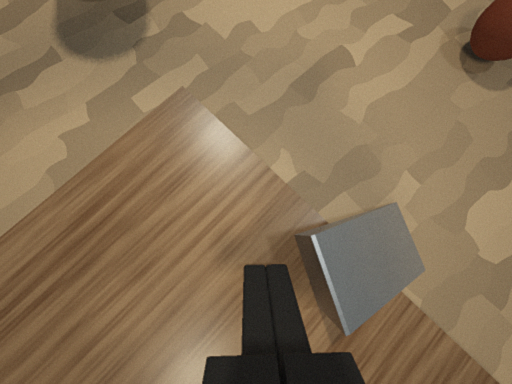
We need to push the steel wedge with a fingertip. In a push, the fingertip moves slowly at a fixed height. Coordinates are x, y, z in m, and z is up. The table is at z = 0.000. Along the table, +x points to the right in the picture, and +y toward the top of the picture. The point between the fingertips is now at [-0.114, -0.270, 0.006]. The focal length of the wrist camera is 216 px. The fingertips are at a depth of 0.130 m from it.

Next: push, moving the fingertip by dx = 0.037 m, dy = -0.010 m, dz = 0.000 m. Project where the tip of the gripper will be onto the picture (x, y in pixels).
[327, 291]

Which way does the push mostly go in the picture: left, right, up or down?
right

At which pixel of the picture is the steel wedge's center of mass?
[353, 259]

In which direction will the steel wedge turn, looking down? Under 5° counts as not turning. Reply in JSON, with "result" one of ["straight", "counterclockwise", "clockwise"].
{"result": "counterclockwise"}

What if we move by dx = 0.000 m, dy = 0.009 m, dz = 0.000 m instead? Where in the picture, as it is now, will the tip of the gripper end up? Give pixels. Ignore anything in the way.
[265, 259]

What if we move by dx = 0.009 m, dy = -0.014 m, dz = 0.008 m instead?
[282, 302]
